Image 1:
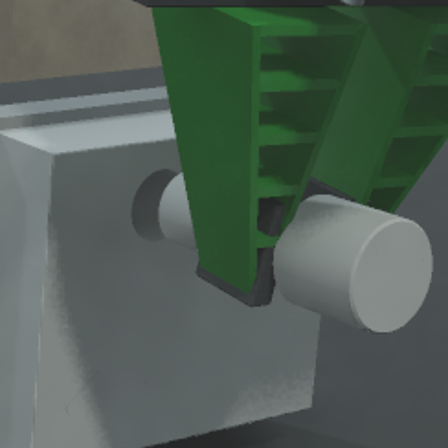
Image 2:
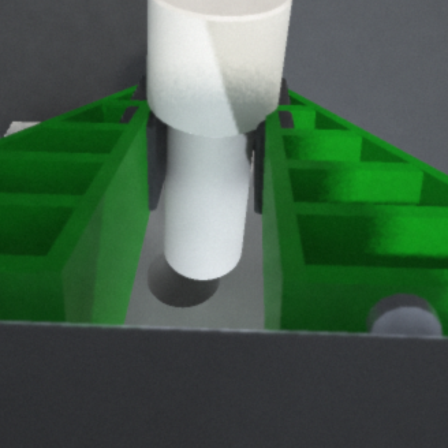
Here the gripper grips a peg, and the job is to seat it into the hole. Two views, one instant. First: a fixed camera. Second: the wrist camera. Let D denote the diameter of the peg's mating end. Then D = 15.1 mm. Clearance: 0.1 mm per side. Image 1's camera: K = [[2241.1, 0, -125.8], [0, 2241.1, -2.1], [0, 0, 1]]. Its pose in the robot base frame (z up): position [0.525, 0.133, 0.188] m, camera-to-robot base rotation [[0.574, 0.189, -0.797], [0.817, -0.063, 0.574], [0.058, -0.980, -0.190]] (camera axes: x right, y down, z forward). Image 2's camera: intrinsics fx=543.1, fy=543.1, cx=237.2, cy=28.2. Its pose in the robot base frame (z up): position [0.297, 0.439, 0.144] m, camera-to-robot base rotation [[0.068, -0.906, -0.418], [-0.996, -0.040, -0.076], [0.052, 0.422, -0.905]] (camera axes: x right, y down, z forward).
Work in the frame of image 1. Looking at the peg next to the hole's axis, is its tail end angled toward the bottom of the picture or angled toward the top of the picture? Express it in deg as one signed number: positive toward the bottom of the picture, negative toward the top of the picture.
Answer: -2

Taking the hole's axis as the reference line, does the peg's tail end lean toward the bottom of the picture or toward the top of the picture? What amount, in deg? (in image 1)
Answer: 2° up

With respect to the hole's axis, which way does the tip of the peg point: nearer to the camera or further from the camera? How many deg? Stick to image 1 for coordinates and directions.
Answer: 1° further

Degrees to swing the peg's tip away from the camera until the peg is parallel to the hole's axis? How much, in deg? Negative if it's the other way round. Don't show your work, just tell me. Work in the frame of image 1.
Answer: -1

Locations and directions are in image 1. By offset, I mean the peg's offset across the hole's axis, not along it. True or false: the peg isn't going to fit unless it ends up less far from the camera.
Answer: False

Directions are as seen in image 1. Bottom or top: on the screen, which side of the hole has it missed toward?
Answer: top

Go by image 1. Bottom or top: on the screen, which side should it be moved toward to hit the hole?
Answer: bottom
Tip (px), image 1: [187, 207]
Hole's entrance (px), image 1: [159, 205]
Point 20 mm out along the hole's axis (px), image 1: [228, 232]
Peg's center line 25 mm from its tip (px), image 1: [277, 237]
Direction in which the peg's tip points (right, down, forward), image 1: [-0.57, -0.16, 0.81]
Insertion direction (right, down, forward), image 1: [-0.57, -0.19, 0.80]
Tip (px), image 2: [202, 246]
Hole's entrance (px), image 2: [184, 274]
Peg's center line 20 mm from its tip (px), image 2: [208, 165]
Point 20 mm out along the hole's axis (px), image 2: [186, 200]
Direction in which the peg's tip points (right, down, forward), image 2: [-0.08, 0.89, 0.45]
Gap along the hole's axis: 11.5 mm
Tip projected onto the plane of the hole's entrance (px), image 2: [200, 288]
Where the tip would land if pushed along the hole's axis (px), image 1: [148, 192]
